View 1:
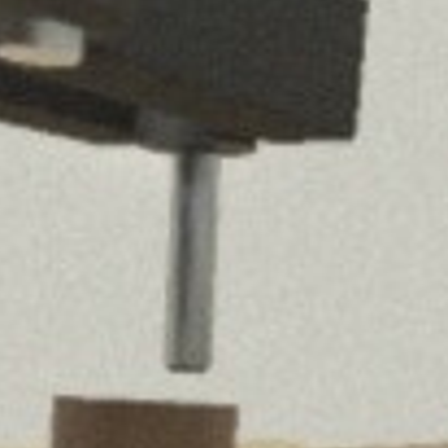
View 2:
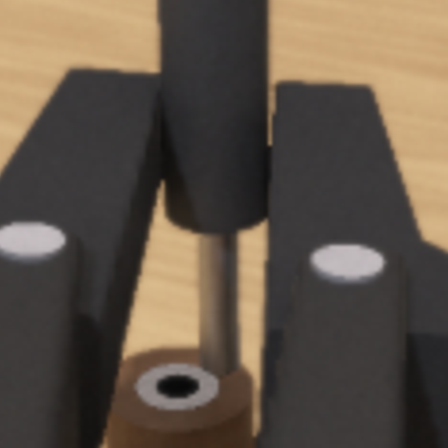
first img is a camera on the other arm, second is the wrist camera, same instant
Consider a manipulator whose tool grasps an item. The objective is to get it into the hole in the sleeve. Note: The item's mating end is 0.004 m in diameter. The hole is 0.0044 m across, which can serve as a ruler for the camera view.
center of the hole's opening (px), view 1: [145, 399]
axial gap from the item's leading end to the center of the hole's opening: 2 mm
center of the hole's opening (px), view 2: [177, 386]
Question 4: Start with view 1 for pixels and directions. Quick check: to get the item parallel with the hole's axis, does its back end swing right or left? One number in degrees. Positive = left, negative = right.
0.0
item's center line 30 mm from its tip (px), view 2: [214, 92]
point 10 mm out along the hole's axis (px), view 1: [151, 276]
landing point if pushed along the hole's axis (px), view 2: [221, 387]
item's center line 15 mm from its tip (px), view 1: [195, 185]
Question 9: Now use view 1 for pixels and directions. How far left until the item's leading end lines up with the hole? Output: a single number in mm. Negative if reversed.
3
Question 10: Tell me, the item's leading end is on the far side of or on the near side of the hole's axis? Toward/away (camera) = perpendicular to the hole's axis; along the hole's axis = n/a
near side
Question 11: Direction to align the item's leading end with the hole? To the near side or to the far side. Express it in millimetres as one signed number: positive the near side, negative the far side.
-3
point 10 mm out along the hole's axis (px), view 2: [174, 302]
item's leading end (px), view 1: [186, 373]
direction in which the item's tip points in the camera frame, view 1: [-0.05, 0.99, -0.14]
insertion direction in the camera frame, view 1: [-0.05, 0.99, -0.14]
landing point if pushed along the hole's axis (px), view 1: [185, 402]
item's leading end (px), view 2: [220, 368]
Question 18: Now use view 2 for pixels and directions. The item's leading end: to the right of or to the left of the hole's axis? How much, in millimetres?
right, 4 mm
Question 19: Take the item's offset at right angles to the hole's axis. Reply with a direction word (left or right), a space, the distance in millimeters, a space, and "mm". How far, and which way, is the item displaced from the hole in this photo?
right 4 mm
